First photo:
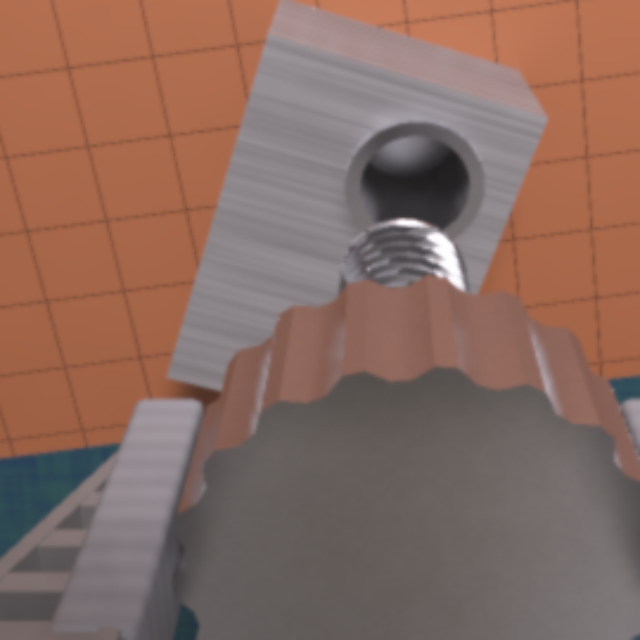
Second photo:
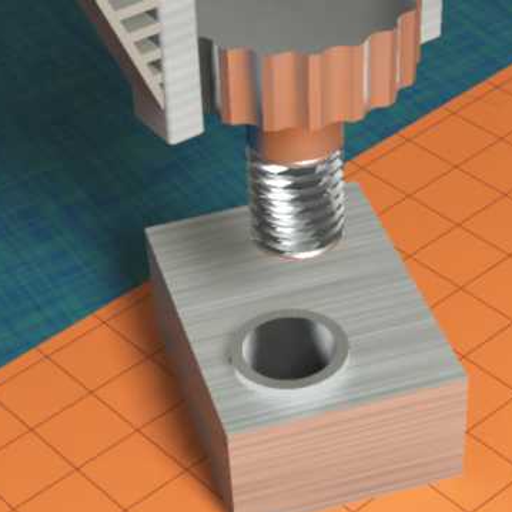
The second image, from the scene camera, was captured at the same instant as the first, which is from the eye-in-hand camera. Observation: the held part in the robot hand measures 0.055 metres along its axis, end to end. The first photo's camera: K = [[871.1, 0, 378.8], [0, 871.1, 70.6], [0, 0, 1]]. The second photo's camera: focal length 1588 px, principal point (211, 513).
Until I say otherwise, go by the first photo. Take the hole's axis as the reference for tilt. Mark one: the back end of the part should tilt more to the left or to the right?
right
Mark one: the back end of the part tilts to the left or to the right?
left
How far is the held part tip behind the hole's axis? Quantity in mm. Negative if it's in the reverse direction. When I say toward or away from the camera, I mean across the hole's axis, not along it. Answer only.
0.5
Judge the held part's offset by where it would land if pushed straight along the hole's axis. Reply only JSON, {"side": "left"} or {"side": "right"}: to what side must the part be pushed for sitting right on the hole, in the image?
{"side": "right"}
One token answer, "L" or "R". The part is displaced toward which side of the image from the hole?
L
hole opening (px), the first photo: (415, 187)
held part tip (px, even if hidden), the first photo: (402, 272)
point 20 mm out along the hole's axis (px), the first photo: (423, 238)
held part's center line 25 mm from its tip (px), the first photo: (407, 374)
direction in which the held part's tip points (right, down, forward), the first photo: [0.00, -0.31, 0.95]
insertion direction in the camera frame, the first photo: [-0.03, -0.29, 0.96]
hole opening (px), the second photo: (289, 348)
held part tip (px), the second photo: (296, 233)
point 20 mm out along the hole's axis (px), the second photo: (285, 277)
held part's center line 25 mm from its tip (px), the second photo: (294, 130)
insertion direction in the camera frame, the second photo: [0.07, 0.67, 0.74]
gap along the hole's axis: 29.2 mm
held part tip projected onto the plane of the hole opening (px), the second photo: (301, 338)
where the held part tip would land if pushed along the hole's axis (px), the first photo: (394, 192)
